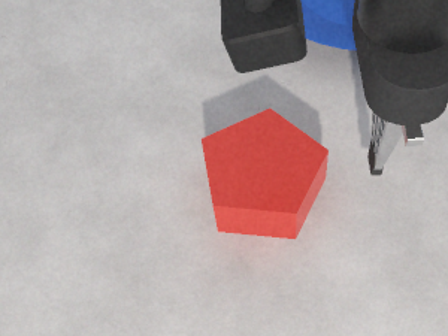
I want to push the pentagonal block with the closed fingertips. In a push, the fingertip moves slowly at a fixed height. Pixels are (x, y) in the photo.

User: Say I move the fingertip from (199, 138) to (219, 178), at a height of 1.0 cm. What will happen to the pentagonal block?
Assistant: It slides, and turns counterclockwise by about 25° (seen from above).
